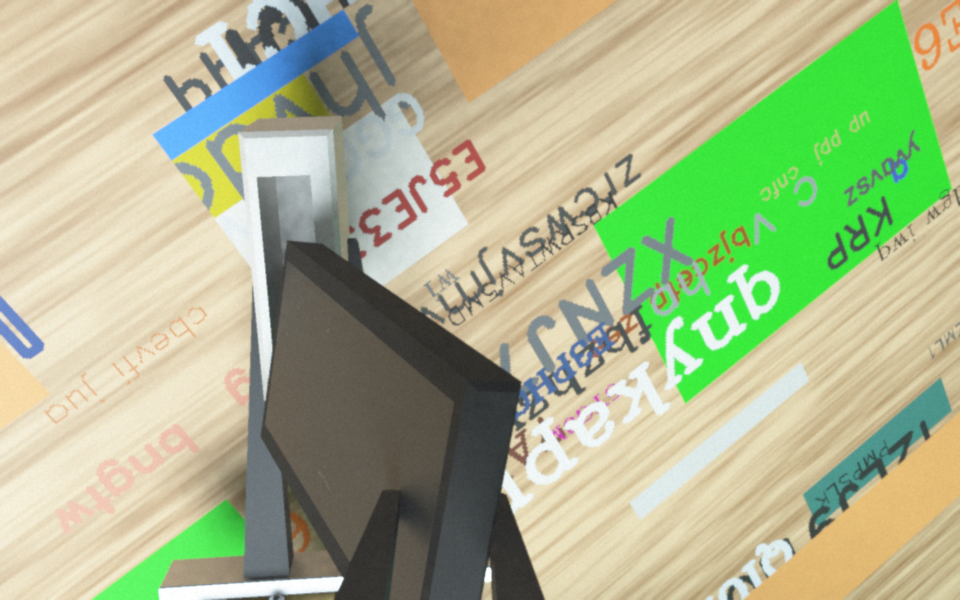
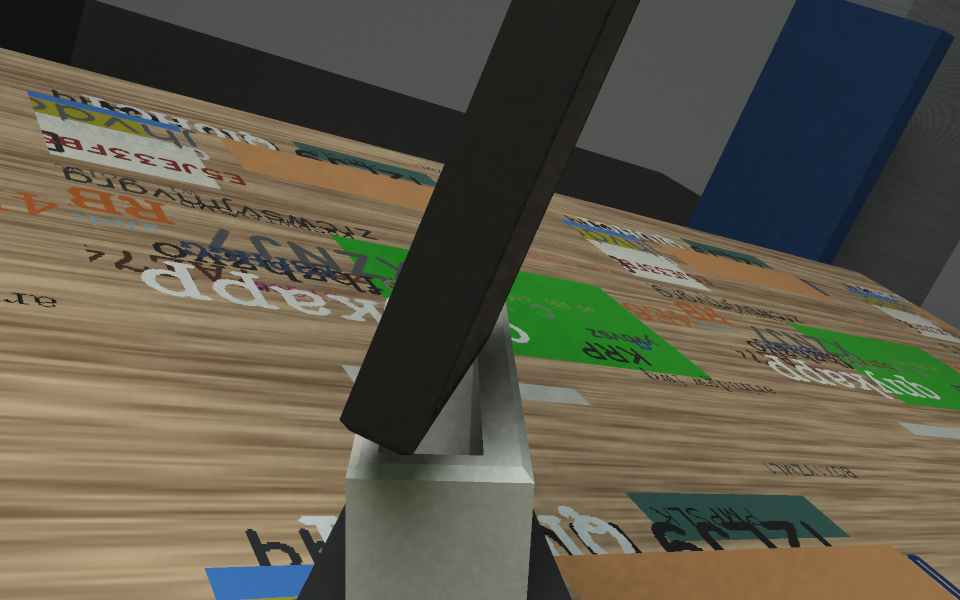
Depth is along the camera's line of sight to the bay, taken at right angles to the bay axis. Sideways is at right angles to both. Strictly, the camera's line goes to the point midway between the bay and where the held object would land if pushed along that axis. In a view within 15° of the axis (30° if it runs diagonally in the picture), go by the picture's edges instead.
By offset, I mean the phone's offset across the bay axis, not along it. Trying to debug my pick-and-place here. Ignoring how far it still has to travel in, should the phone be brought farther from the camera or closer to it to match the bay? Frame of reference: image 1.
Closer

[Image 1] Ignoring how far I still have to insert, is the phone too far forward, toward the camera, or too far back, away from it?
It's too far back.

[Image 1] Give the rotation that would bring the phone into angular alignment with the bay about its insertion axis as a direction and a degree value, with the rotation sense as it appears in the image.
anticlockwise 12 deg

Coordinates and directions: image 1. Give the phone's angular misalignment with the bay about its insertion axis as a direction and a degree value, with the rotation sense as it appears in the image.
clockwise 12 deg

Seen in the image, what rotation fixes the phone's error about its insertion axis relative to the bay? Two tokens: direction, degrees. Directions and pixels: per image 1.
anticlockwise 12

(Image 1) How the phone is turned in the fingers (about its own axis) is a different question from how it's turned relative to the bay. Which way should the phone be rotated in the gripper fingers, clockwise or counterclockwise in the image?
Counterclockwise

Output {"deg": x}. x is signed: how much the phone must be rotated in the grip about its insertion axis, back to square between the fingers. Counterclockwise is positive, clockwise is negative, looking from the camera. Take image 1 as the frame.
{"deg": 8}

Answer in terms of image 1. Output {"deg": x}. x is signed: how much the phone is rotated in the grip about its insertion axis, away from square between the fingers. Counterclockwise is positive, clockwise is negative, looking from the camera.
{"deg": -8}

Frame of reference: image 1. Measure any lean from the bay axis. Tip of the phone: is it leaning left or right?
Left.

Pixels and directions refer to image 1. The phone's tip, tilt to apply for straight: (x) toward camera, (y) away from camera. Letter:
x

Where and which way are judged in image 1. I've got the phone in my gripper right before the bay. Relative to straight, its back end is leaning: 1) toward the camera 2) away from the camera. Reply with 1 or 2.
1
